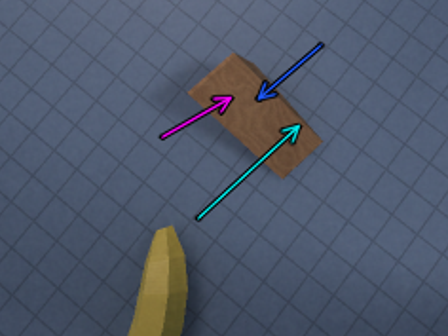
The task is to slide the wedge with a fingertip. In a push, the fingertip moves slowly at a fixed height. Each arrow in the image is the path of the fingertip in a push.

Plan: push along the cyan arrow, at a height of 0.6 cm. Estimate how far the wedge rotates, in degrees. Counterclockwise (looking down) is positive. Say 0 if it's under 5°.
49
